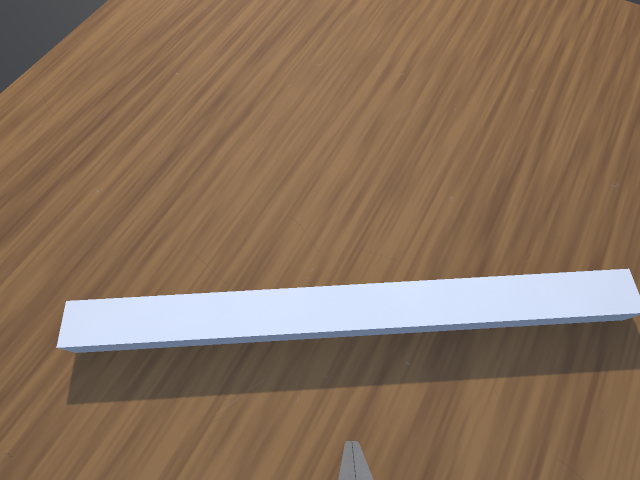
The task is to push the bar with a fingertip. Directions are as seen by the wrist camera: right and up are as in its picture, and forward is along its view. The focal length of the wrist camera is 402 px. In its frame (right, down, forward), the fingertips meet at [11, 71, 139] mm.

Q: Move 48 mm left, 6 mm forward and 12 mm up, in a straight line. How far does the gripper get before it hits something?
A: All the way

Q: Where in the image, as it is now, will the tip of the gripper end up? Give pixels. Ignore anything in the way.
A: [217, 405]

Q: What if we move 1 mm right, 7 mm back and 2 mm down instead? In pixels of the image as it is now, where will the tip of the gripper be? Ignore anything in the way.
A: [354, 463]

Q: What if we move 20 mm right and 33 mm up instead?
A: [408, 349]
